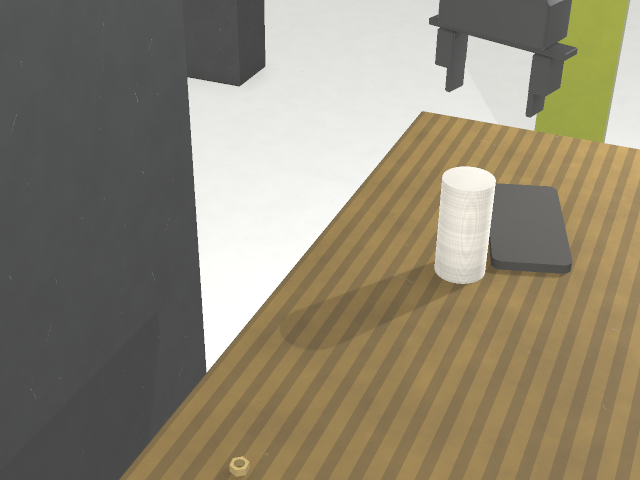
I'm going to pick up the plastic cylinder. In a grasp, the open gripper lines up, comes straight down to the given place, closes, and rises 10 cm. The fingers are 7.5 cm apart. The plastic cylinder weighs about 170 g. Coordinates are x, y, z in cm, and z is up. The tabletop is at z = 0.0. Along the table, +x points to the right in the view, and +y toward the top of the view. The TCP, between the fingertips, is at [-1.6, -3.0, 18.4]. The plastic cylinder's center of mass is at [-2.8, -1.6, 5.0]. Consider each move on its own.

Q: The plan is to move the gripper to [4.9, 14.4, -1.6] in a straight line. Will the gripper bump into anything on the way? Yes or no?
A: Yes

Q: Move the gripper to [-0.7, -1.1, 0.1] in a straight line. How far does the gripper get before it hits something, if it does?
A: About 8.5 cm

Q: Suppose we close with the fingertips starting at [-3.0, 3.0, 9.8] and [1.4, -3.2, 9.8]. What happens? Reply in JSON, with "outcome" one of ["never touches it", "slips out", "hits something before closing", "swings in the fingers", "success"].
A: {"outcome": "slips out"}

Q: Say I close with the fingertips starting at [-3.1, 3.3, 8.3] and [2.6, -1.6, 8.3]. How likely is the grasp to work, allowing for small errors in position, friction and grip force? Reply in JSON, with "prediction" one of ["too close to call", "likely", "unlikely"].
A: {"prediction": "unlikely"}

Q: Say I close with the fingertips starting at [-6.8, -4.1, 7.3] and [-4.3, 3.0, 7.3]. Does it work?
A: No.

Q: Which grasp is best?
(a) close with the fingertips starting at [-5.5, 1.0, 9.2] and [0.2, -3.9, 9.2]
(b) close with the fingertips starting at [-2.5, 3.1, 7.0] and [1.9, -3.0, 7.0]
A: (a)

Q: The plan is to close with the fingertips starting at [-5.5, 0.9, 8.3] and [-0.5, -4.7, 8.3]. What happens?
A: It's held firmly, and lifts cleanly.

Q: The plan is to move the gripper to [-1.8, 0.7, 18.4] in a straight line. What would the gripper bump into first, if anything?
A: Nothing

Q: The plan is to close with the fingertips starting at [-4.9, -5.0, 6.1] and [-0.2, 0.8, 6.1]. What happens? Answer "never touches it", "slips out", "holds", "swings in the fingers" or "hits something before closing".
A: holds

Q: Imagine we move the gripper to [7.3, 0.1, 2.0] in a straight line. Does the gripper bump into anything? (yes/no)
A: no

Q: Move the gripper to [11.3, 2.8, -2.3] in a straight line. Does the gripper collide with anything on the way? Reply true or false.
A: true

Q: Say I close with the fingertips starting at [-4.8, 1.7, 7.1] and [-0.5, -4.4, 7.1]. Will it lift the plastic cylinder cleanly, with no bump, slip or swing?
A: Yes

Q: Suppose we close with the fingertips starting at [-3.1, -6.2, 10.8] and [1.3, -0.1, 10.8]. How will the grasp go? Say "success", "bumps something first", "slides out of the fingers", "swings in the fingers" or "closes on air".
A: closes on air

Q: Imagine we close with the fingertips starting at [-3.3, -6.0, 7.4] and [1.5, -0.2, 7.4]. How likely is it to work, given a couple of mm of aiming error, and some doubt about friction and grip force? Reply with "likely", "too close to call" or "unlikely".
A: too close to call
